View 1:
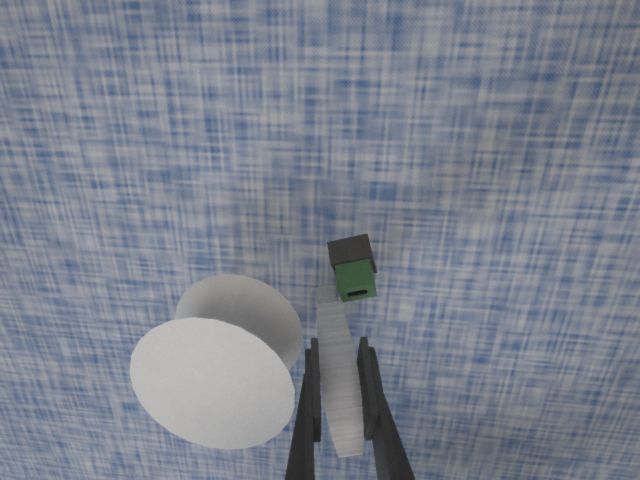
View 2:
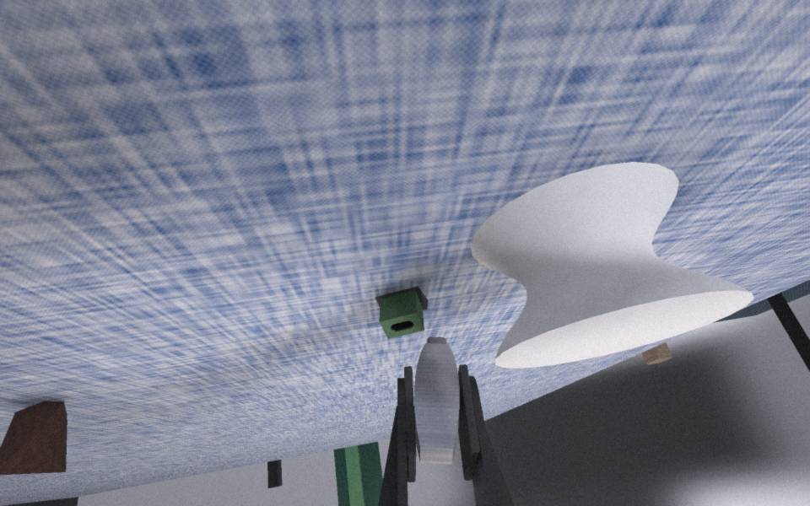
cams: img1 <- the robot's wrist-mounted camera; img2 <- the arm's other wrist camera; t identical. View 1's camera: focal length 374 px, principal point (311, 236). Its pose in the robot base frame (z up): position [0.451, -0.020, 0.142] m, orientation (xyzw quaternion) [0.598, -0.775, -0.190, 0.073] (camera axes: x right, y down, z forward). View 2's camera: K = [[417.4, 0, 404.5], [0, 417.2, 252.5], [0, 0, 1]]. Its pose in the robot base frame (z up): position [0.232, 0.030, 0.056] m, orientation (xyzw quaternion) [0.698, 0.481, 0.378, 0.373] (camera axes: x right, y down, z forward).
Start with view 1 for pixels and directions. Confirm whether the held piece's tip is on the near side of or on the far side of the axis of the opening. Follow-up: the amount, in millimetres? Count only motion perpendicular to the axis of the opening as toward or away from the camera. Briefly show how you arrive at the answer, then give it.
View 1: leading end at (325, 286), opening at (357, 293)
View 2: leading end at (436, 340), opening at (402, 326)
Let g be the gap along the axis, d the offset away from view 1's camera, and s the offset to the right in view 1
s ≈ -11.8 mm
In view 1 it looks -3.9 mm out along the axis: 0.86 g + 0.51 d + 0.02 s = -3.9
In view 2 it looks 5.5 mm out along the axis: 0.72 g - 0.69 d + 0.07 s = 5.5
Solving: g = 0.7 mm, d = -8.4 mm
Answer: 8.4 mm to the near side
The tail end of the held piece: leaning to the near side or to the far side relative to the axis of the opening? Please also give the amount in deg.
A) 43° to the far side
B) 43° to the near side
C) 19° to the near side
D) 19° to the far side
D
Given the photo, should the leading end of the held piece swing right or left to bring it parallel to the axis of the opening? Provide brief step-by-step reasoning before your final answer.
Leading end at (325, 286)
50 mm back along its center line: (346, 434)
If it were straight, that would be at (335, 432)
The difference has a component of 9.8 px right
At about 3.22 px/mm, that's 9.8 / 3.22 = 3.0 mm
Its tail end leans asin(3.0 / 50) = 3° that way, so its leading end points left
Answer: right
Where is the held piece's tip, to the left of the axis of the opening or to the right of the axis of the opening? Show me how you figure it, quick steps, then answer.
Leading end at (325, 286), opening at (357, 293)
Gap along the axis ≈ 0.8 mm
Pushed straight in, it lands at (325, 284)
Its miss has a component of 30.7 px left
Scale that way ≈ 2.59 px/mm
Offset = 30.7 / 2.59 = 11.9 mm
Answer: left
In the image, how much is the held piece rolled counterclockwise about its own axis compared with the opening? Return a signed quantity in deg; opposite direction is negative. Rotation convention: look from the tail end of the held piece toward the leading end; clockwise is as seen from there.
-17
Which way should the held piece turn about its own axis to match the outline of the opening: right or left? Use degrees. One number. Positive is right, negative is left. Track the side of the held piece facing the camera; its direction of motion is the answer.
-17
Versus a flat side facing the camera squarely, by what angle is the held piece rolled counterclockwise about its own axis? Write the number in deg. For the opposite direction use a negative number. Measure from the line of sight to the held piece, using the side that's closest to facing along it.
-5
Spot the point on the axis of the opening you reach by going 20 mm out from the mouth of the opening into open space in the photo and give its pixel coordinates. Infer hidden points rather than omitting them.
(363, 341)
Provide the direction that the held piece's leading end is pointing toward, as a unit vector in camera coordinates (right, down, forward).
[-0.13, -0.93, 0.36]
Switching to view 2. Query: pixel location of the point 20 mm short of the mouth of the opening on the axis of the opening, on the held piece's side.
(403, 371)
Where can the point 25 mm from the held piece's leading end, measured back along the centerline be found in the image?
(436, 380)
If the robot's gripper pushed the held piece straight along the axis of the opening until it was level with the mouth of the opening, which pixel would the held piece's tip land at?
(436, 338)
